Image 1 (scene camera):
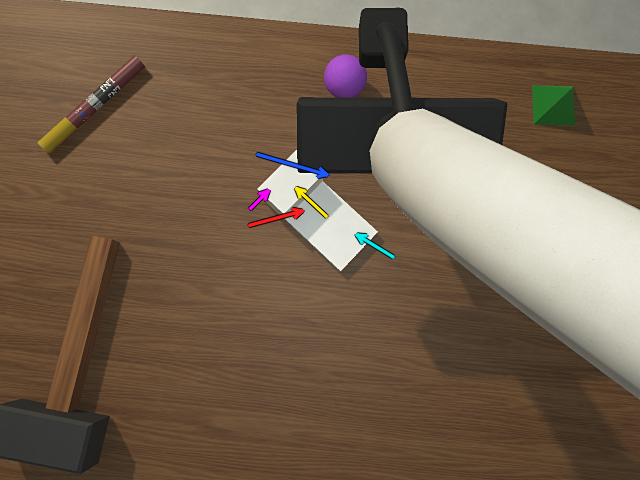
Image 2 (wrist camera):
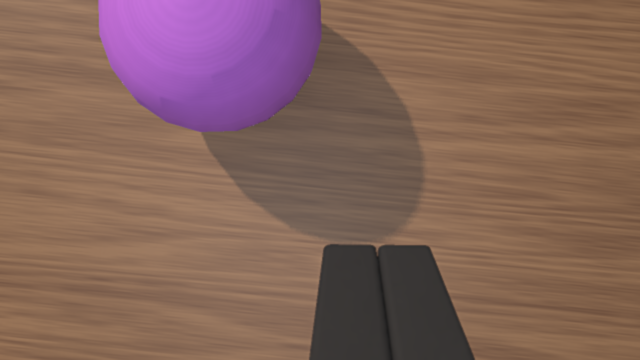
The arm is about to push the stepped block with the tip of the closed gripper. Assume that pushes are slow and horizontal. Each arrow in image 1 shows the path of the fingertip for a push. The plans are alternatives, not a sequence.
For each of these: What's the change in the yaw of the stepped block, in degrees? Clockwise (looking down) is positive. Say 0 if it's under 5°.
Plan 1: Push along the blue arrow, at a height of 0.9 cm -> 38
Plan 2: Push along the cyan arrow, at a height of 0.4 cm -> 0
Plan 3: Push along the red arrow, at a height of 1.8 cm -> -19
